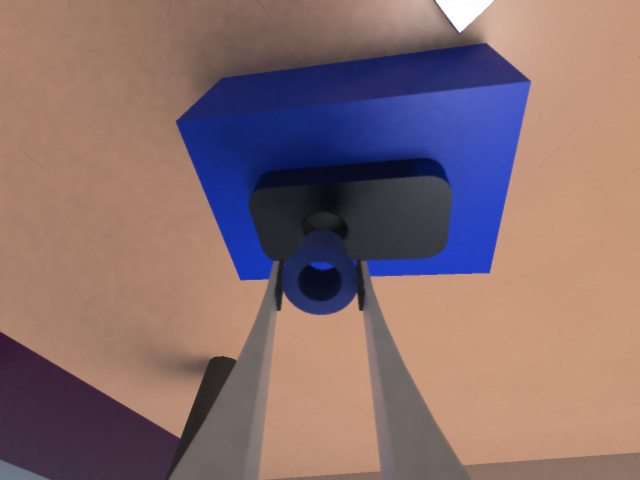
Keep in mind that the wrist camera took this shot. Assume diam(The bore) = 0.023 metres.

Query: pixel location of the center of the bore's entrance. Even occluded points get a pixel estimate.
[324, 232]
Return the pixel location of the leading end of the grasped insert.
[322, 252]
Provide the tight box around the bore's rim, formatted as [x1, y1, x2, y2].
[302, 214, 346, 249]
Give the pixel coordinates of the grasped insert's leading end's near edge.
[326, 230]
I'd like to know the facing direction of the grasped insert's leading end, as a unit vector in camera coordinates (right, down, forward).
[0.05, -0.37, 0.93]
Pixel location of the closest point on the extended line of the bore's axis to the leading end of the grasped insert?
[320, 258]
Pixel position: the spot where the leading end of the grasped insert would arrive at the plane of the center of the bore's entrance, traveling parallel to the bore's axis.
[326, 226]
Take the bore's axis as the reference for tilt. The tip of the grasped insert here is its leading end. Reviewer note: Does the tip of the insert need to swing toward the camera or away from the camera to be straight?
The tip needs to swing 18° toward the camera.
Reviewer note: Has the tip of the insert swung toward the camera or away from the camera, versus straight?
The tip has swung 18° away from the camera.
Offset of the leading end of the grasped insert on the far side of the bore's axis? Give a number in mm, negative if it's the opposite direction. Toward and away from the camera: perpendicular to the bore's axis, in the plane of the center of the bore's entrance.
-4
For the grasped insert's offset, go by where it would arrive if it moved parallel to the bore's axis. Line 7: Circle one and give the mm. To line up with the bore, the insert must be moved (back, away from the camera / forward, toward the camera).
Back, away from the camera, 4 mm
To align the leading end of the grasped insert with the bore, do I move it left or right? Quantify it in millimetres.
left, 1 mm
